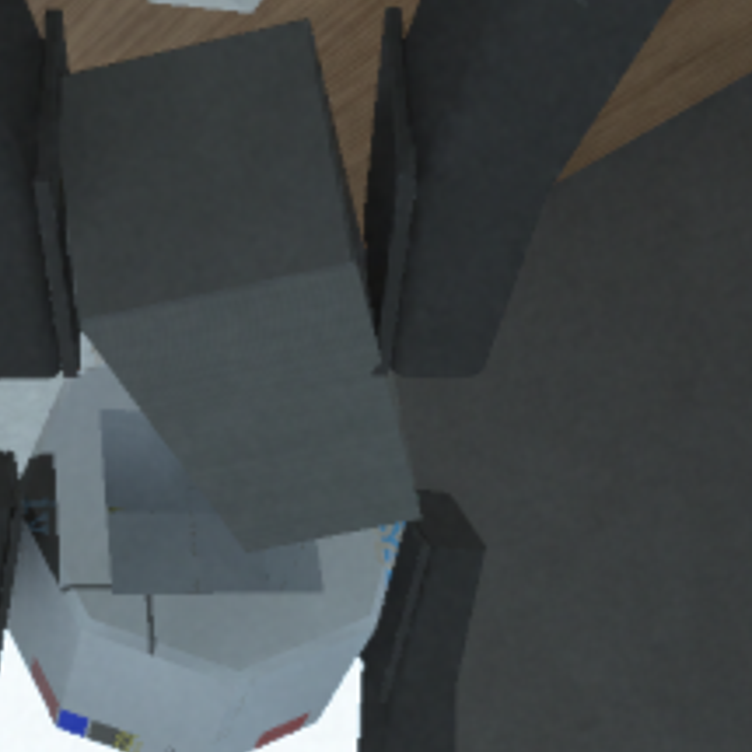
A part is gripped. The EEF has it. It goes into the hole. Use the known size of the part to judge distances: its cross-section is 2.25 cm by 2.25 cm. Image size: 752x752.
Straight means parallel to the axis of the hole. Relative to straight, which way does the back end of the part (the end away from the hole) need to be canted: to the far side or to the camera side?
Far side

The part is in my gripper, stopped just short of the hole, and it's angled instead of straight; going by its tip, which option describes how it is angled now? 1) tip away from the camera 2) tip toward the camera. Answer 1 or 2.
1

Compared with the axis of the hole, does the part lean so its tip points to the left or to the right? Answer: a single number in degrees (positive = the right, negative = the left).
+14

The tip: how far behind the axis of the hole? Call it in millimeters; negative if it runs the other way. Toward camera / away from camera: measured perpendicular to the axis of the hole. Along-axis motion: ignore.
-3

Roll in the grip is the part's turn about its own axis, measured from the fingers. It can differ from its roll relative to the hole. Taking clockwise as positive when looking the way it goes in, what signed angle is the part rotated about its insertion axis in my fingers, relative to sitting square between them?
-8°

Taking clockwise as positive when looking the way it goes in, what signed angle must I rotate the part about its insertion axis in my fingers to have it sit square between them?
8°
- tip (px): (318, 452)
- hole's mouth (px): (209, 499)
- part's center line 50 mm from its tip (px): (257, 310)
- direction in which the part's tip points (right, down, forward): [0.16, 0.26, 0.95]
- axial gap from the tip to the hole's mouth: 25 mm
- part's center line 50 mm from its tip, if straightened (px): (433, 196)
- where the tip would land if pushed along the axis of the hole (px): (277, 544)
